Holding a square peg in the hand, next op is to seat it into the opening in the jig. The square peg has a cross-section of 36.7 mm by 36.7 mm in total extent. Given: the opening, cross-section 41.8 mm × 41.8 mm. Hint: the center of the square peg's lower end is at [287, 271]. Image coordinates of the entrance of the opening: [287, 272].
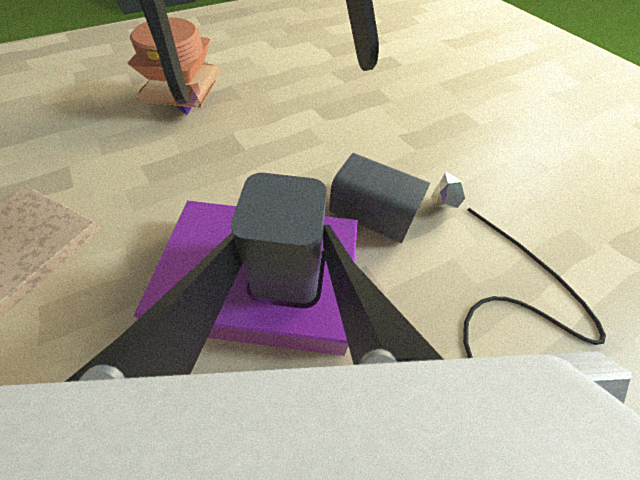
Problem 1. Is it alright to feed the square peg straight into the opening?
Yes. It's lined up and straight, so push it straight in.

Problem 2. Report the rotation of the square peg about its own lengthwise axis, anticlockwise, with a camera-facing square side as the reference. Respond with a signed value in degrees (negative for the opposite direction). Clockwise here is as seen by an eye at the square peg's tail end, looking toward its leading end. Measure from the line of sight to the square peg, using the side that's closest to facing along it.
-15

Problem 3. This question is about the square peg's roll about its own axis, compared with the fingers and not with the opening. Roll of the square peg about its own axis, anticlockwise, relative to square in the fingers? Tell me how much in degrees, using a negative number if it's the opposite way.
-10

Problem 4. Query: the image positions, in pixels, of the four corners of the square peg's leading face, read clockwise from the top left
[262, 241], [322, 248], [314, 305], [248, 296]

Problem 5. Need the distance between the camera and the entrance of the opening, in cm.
18.6 cm

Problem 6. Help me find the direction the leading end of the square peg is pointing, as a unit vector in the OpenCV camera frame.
[-0.04, 0.56, 0.83]

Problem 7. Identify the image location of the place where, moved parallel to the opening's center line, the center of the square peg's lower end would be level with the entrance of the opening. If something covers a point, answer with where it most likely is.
[287, 271]

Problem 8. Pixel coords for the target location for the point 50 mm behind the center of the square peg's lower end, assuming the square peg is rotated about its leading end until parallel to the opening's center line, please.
[281, 217]
